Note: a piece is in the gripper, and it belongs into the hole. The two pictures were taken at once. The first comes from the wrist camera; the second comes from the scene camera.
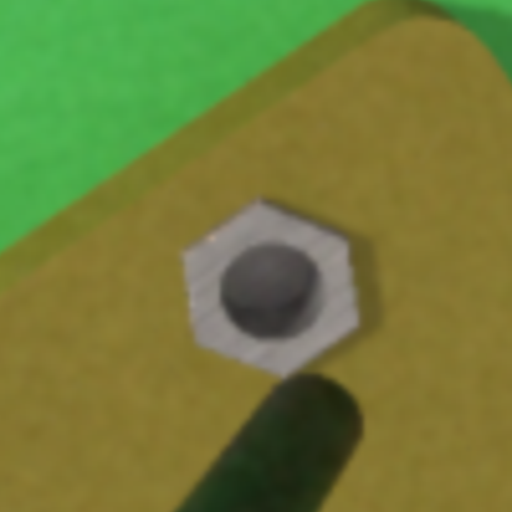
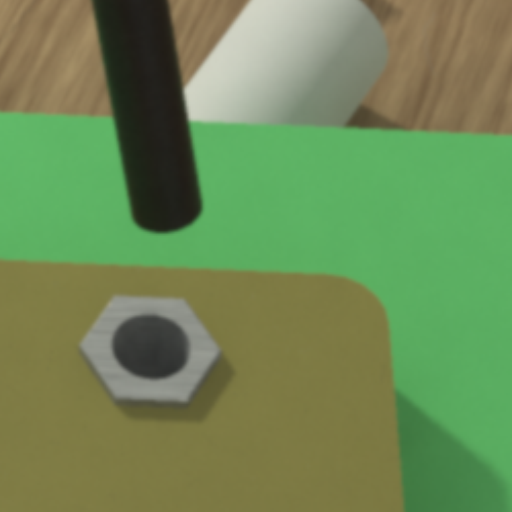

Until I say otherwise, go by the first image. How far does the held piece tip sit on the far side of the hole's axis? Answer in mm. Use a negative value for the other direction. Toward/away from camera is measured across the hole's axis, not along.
3

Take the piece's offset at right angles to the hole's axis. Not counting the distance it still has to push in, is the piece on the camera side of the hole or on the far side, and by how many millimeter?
On the far side, 3 mm.

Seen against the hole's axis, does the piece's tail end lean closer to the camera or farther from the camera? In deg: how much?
Closer, 9°

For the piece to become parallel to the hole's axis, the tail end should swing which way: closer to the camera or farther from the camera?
Farther

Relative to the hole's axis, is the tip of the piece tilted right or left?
Right

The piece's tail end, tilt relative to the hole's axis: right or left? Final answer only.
Left
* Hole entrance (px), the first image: (273, 292)
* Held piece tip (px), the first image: (312, 421)
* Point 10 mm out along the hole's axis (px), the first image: (282, 315)
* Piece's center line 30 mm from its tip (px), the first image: (250, 511)
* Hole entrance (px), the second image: (151, 346)
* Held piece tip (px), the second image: (166, 209)
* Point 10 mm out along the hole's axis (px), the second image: (157, 312)
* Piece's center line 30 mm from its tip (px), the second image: (140, 59)
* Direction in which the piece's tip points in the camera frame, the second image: [0.19, 0.73, 0.65]
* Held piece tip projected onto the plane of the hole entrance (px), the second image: (139, 356)
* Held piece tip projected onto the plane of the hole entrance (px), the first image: (270, 313)
